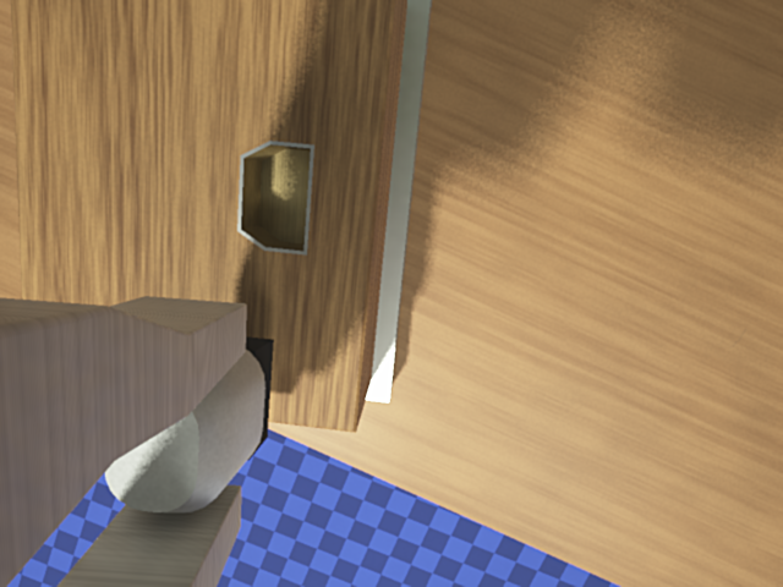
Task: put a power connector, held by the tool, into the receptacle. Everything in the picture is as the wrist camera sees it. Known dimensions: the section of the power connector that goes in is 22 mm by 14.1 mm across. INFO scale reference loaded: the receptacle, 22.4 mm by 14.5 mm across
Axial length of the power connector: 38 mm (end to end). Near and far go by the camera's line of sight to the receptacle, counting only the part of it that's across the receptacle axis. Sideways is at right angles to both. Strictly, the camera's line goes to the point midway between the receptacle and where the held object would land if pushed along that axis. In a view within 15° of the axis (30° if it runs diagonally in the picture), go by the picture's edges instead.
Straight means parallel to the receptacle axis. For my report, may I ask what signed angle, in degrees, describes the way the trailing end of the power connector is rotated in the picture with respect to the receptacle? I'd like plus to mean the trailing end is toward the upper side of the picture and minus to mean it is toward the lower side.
+4.8°

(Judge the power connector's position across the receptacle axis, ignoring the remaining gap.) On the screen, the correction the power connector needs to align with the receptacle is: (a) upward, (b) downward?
(a) upward

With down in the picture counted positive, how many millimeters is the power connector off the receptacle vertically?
31.1 mm

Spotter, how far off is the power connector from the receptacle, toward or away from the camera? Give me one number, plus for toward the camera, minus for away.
-26.7 mm

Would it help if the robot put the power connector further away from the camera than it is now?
No

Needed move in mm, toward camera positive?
26.7 mm

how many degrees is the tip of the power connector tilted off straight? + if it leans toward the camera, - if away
-3.3°
